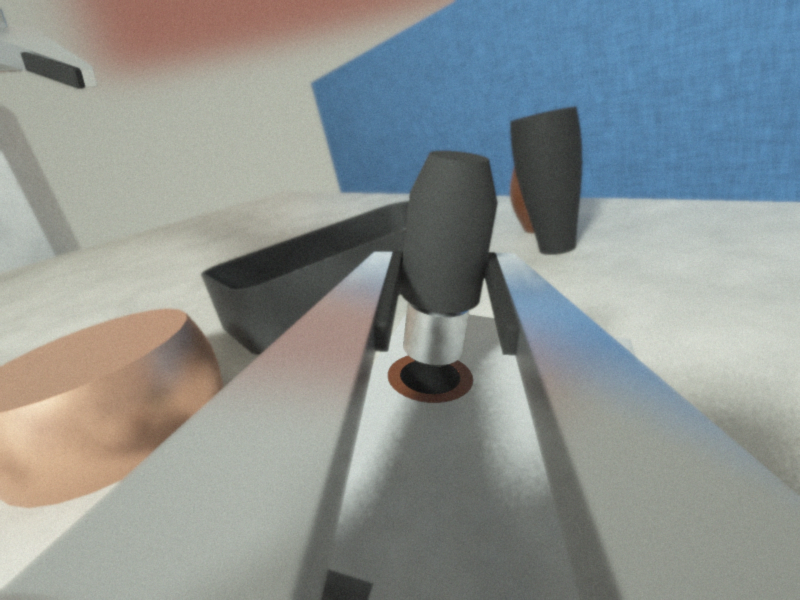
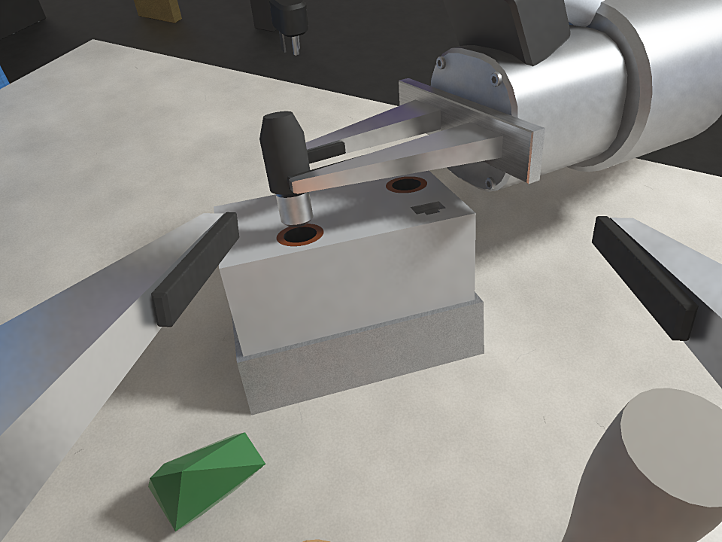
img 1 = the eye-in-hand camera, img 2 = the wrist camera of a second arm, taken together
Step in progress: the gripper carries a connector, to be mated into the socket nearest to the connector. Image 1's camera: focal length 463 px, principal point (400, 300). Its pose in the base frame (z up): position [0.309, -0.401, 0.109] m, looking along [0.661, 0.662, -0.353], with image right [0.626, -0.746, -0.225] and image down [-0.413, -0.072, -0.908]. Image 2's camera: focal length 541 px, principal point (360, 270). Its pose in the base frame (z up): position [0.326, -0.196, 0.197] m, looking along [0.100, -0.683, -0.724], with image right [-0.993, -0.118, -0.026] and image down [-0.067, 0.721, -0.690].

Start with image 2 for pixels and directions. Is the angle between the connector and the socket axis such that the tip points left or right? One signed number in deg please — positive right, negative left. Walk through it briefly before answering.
Tip at (297, 222)
30 mm back along its center line: (283, 142)
If it were straight, that would be at (284, 144)
The difference has a component of 0.7 px left
At about 2.93 px/mm, that's 0.7 / 2.93 = 0.2 mm
Its back end leans asin(0.2 / 30) = 0° that way
So: 0
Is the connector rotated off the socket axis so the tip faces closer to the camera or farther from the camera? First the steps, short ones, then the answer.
Tip at (297, 222)
30 mm back along its center line: (283, 142)
If it were straight, that would be at (284, 144)
The difference has a component of 1.7 px farther from the camera
At about 0.9 px/mm, that's 1.7 / 0.9 = 1.9 mm
Its back end leans asin(1.9 / 30) = 4° that way, so its tip points closer to the camera
So: Closer
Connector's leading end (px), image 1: (431, 355)
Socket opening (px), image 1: (430, 375)
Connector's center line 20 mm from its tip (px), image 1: (444, 264)
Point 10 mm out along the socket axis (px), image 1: (432, 334)
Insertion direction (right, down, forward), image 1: [-0.03, 0.90, 0.43]
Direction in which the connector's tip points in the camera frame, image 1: [-0.09, 0.89, 0.45]
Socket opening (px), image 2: (300, 234)
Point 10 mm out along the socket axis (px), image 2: (295, 210)
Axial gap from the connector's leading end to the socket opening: 5.1 mm
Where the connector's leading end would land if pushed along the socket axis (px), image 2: (300, 234)
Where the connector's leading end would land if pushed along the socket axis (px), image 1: (430, 375)
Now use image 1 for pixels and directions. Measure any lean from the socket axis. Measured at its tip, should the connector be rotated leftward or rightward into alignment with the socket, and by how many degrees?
Rightward, 4°
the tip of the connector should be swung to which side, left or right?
right
